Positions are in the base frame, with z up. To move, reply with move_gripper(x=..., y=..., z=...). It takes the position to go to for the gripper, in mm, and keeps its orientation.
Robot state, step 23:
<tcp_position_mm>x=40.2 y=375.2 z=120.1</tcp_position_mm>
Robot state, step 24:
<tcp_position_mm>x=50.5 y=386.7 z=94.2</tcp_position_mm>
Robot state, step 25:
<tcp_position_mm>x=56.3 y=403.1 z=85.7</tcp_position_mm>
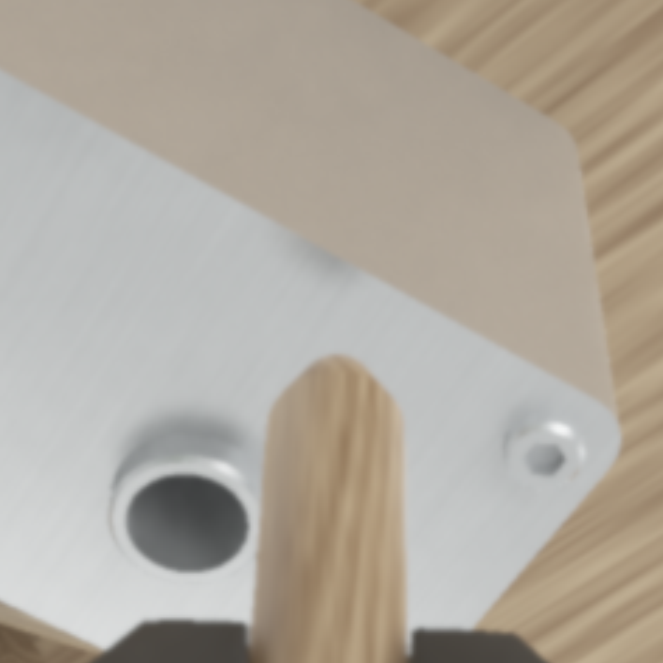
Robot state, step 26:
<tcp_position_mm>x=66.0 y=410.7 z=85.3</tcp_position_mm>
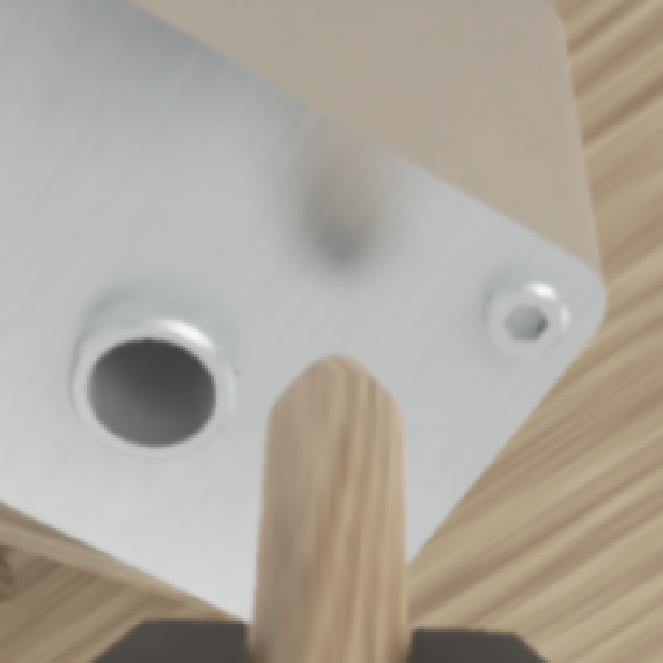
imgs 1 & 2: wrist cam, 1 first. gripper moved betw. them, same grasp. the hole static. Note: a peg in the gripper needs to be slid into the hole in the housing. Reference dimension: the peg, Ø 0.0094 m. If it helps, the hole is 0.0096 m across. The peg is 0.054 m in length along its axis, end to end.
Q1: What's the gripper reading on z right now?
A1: 85.3
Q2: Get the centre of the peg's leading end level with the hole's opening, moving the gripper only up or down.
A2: move_gripper(x=66.0, y=410.7, z=79.2)
